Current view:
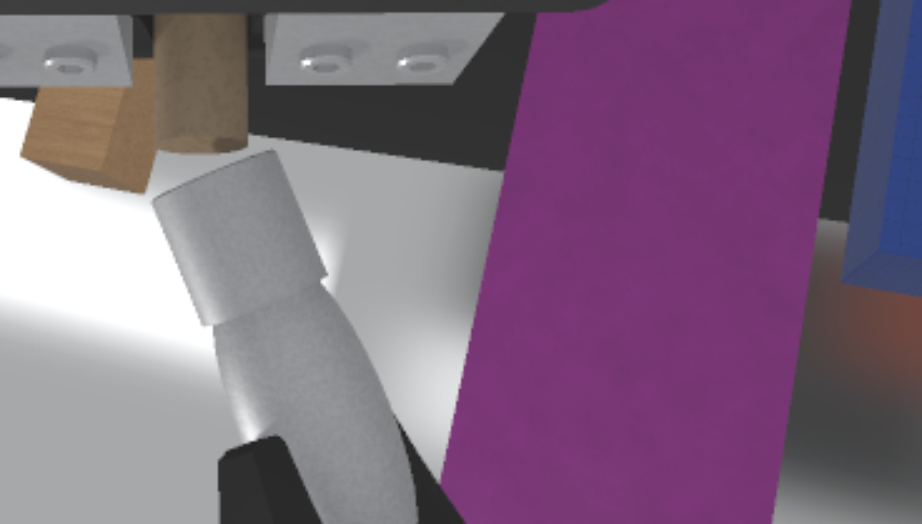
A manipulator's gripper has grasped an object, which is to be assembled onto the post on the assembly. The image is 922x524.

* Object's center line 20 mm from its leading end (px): (277, 330)
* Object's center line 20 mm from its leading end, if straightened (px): (214, 344)
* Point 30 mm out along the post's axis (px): (202, 403)
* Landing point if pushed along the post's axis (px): (212, 148)

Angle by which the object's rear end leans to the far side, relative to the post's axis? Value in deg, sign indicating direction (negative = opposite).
5.5

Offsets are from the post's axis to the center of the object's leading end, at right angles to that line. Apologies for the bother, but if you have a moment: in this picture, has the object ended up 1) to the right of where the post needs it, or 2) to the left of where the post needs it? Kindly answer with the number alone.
1
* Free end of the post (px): (200, 145)
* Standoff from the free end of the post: 3 mm

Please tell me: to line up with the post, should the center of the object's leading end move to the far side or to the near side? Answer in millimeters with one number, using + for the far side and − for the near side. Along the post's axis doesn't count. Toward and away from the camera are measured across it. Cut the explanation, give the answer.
-1

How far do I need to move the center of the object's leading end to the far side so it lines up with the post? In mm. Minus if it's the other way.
-1
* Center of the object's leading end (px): (212, 175)
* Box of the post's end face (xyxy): [153, 136, 247, 154]
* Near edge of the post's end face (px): (200, 136)
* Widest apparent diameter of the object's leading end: 135 px
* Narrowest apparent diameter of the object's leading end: 8 px
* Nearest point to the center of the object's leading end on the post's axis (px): (201, 173)
